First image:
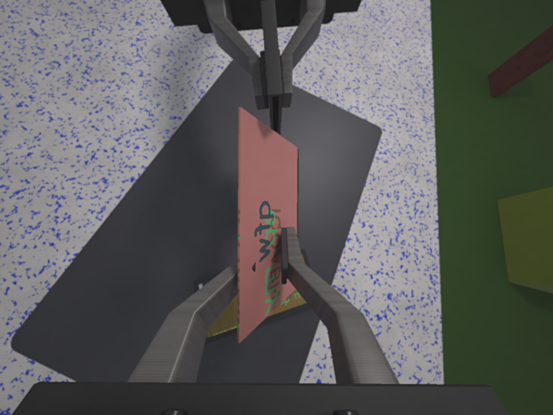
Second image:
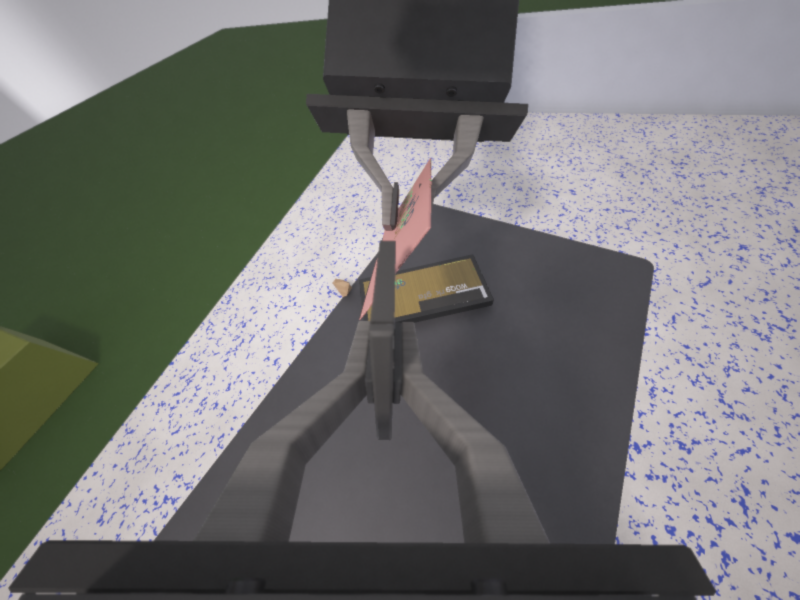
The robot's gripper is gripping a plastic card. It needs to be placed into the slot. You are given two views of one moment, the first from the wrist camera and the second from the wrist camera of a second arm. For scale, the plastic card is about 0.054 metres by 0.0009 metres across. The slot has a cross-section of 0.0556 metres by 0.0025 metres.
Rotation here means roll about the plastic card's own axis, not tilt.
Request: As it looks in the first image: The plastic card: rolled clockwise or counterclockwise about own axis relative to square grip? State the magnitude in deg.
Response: 30 deg counterclockwise
